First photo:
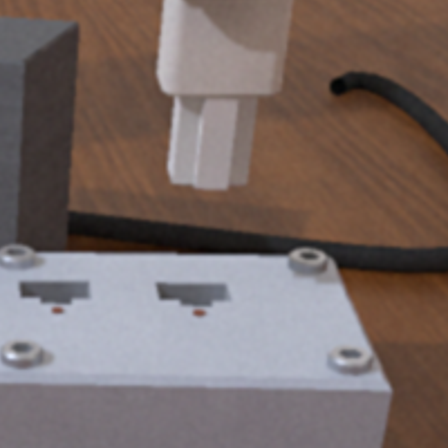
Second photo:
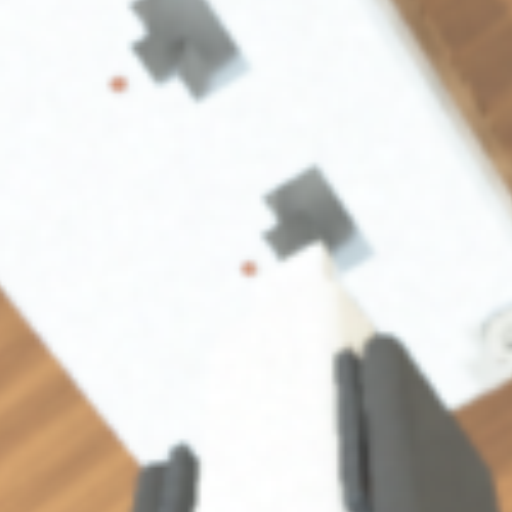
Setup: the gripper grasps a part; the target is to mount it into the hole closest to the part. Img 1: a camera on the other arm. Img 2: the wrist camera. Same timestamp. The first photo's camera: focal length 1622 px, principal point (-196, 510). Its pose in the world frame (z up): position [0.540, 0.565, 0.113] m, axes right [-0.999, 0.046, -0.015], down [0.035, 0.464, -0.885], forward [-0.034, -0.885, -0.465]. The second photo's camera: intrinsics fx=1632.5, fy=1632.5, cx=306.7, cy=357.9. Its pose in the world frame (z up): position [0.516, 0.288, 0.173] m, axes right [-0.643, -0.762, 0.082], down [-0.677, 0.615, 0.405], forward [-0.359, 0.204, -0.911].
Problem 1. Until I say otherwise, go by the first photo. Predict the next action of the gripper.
It's lined up and straight, so slide it straight in.
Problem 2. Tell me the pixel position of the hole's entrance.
(193, 291)
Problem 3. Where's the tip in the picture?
(206, 177)
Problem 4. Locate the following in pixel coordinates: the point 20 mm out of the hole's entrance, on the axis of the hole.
(206, 177)
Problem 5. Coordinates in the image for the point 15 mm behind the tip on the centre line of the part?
(217, 85)
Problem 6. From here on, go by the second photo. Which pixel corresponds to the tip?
(323, 310)
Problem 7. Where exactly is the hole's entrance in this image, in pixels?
(319, 226)
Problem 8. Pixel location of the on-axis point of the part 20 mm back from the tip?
(327, 419)
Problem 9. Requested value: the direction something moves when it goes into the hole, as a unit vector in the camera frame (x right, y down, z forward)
[-0.01, -0.45, 0.89]
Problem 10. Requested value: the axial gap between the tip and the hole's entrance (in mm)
20.0
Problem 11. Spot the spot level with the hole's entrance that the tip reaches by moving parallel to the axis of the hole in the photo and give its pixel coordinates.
(319, 226)
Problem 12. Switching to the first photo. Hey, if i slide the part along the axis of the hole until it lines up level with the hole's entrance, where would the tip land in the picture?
(193, 291)
